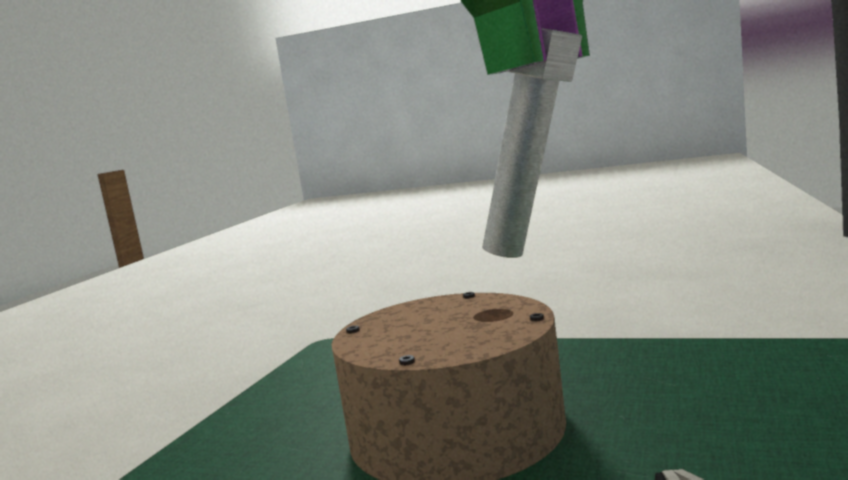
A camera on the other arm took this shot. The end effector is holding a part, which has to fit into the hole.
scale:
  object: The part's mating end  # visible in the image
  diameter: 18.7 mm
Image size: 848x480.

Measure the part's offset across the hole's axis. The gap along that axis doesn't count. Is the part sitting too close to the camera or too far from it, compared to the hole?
Too close
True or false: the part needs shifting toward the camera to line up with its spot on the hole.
False
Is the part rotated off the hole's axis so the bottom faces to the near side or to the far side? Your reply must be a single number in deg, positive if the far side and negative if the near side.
6
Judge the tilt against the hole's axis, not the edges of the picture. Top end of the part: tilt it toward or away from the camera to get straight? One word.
away
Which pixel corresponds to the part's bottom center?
(502, 250)
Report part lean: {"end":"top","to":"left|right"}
{"end":"top","to":"right"}
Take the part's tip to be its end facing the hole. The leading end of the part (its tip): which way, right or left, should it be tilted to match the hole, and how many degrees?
Right, 17°
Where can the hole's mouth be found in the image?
(493, 315)
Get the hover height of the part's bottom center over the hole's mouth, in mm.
31.9 mm
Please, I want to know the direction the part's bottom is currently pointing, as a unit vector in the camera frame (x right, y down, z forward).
[-0.15, 0.94, 0.31]
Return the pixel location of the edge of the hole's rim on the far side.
(492, 309)
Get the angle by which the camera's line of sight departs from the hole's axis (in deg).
72°
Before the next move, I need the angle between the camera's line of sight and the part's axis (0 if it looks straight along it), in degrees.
72°
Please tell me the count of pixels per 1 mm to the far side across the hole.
0.7
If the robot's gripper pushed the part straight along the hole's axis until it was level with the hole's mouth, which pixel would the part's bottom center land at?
(510, 317)
